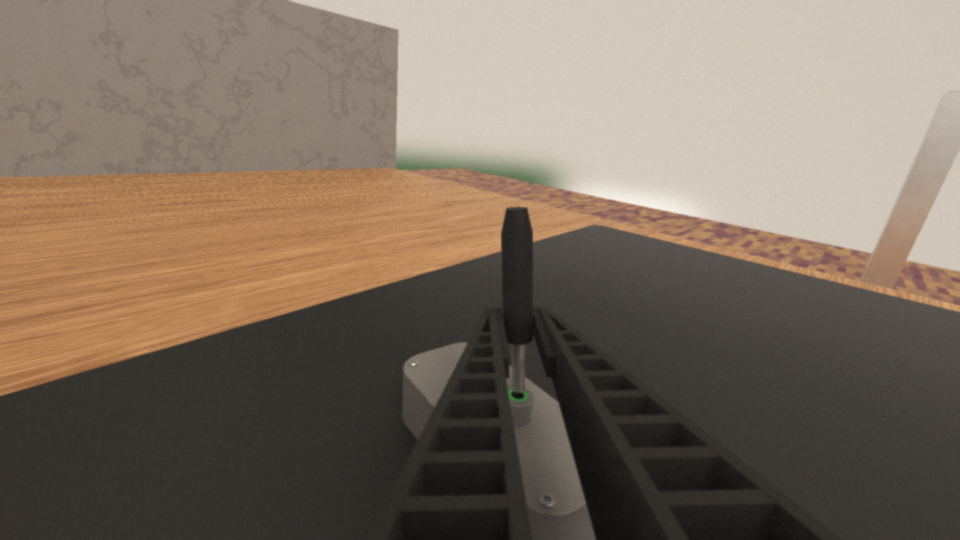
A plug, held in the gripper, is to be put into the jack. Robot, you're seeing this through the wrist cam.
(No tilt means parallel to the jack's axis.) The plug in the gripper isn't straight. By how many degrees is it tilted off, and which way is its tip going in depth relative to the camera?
3°, tip toward the camera

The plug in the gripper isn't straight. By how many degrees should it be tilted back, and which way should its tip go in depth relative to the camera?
3°, tip away from the camera

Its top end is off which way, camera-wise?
Away from the camera.

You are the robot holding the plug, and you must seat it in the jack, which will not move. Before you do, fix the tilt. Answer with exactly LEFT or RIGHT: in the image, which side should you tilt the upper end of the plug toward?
RIGHT
